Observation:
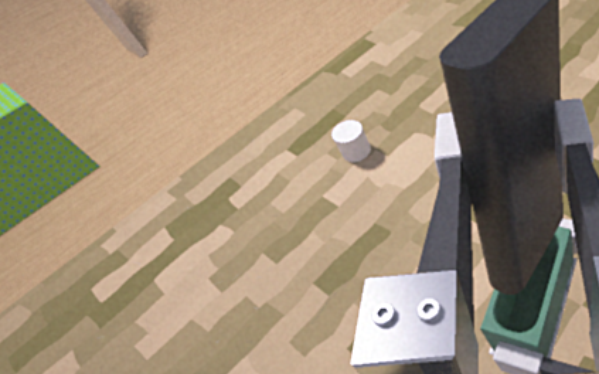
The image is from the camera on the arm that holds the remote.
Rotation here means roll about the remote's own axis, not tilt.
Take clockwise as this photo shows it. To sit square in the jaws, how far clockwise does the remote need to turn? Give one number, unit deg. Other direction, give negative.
-32
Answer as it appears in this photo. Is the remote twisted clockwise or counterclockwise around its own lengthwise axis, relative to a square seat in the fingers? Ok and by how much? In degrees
32° clockwise
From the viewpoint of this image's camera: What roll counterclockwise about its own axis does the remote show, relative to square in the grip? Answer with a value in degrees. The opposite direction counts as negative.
-32
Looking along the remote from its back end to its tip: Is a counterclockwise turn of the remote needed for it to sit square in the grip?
Yes
